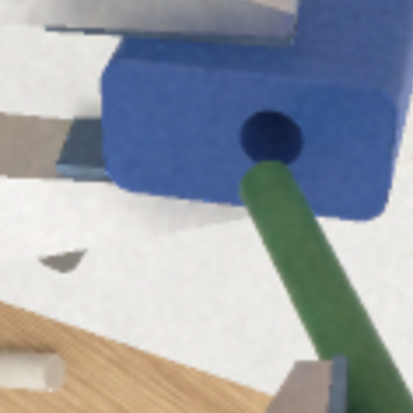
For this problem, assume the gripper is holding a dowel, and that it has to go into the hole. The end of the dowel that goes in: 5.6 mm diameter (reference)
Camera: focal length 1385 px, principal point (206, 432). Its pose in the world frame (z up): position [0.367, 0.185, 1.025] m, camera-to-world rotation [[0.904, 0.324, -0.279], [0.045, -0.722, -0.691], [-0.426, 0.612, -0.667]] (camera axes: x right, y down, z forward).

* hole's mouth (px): (271, 139)
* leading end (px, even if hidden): (264, 181)
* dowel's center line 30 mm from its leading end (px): (362, 373)
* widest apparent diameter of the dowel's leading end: 42 px
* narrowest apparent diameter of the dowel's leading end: 33 px
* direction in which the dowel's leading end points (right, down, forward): [-0.25, -0.67, 0.70]
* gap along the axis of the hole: 4.1 mm
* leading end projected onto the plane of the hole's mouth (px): (271, 159)

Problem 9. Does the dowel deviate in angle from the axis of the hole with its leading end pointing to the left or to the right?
left

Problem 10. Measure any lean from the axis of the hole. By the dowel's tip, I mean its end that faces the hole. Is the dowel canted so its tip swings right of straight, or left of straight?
Left

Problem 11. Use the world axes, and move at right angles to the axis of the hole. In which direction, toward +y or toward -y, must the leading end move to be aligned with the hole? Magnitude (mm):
+y, 2.3 mm

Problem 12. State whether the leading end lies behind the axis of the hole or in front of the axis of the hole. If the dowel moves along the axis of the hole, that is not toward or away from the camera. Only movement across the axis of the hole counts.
behind

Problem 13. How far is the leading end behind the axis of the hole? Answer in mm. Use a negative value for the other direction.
+2.2

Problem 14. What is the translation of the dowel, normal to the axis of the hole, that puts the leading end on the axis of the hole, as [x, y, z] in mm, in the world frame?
[-0.2, 2.3, 0.0]

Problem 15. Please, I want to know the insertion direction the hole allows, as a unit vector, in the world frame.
[-0.22, 0.00, -0.98]

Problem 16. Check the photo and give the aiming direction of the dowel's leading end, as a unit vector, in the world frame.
[-0.64, -0.01, -0.77]
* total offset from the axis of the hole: 2.3 mm
